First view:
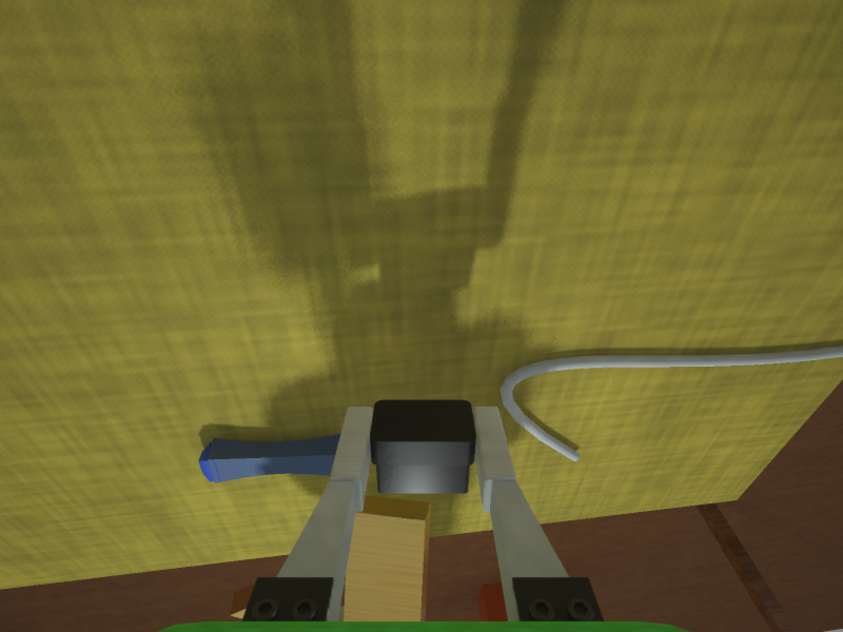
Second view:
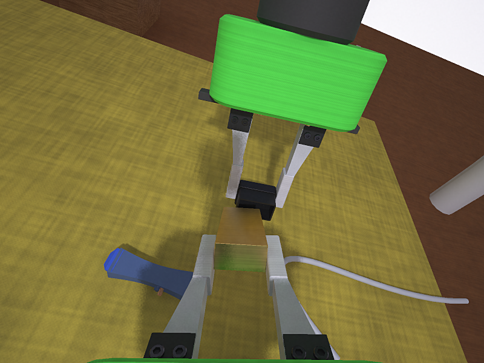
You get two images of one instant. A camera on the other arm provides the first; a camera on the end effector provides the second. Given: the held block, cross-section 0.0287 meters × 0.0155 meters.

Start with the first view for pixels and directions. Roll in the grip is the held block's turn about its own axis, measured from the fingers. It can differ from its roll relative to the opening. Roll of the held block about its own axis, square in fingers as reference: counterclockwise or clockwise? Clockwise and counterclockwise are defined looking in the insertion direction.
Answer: clockwise
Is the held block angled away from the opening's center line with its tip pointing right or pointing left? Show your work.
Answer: Tip at [390, 506]
30 mm back along its center line: [387, 584]
If it were straight, that would be at [393, 558]
The difference has a component of 5.0 px left
At about 2.53 px/mm, that's 5.0 / 2.53 = 2.0 mm
Its tail end leans asin(2.0 / 30) = 4° that way, so its tip points right
Final answer: right
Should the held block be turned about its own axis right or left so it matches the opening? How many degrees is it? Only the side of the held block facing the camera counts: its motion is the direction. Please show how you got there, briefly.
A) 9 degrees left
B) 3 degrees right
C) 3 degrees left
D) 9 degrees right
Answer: Across its tip, its midline runs from [354, 502] to [428, 510]
Matched to the opening, that would run from [353, 505] to [428, 508]
So it's rolled about 9° left
Final answer: D
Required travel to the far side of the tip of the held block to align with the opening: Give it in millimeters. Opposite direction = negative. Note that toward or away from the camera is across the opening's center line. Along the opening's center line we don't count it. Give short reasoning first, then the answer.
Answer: The first view: tip at [390, 506], opening at [422, 472]
The second view: tip at [241, 217], opening at [255, 210]
Let g be the gap along the axis, d the offset away from the first view's camera, and s the offset to the right in the first view
s ≈ -12.3 mm
In the first view it looks 12.1 mm out along the axis: 0.7 g - 0.71 d - 0.03 s = 12.1
In the second view it looks 5.8 mm out along the axis: 0.67 g + 0.72 d + 0.2 s = 5.8
Solving: g = 14.6 mm, d = -2.1 mm
Final answer: 2.1
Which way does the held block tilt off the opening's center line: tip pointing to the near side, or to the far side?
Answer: far side
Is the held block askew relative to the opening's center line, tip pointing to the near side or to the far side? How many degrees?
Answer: 25 degrees to the far side
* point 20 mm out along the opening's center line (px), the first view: [422, 510]
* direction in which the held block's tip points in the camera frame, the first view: [0.05, -1.00, -0.02]
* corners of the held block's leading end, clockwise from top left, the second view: [223, 206], [259, 208], [258, 227], [222, 225]
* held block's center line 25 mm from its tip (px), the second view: [240, 228]
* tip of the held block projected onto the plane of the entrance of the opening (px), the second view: [241, 205]
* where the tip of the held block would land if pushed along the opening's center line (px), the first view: [389, 478]
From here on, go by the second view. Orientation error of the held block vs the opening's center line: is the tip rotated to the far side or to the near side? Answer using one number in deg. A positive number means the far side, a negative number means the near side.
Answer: 25
